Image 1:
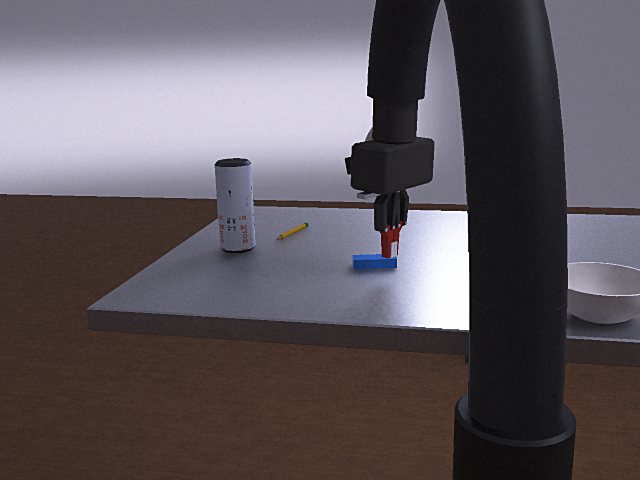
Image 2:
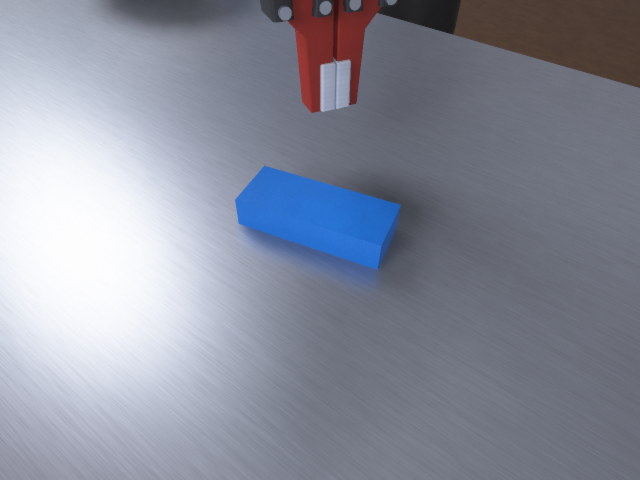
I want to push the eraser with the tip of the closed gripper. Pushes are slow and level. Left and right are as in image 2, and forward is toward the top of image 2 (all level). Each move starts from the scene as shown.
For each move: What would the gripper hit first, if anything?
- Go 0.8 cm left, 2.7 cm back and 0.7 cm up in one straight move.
Nothing
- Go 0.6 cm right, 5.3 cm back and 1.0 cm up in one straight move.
Nothing
